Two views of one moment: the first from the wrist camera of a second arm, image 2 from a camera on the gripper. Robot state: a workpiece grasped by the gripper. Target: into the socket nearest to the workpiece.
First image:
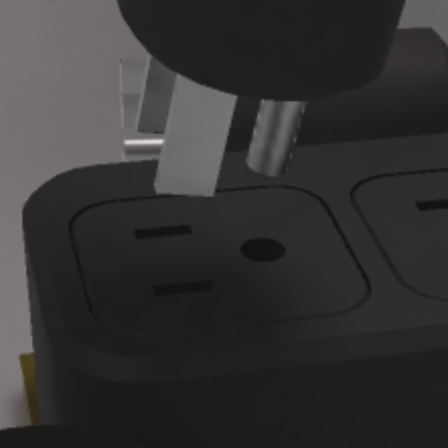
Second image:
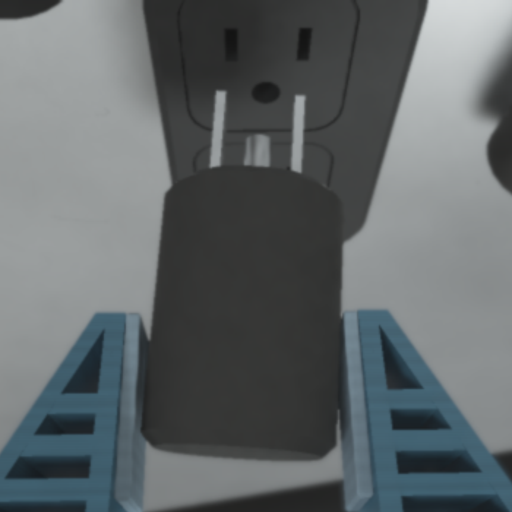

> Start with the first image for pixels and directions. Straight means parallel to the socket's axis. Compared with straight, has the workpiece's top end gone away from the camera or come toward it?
Toward

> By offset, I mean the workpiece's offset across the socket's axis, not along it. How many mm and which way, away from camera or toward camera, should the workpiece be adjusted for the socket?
1.6 mm away from the camera.

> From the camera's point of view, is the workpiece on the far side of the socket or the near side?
The near side

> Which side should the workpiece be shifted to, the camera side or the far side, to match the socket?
The far side, 1.6 mm.

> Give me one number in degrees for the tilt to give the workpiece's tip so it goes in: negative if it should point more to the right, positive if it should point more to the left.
-10.8°
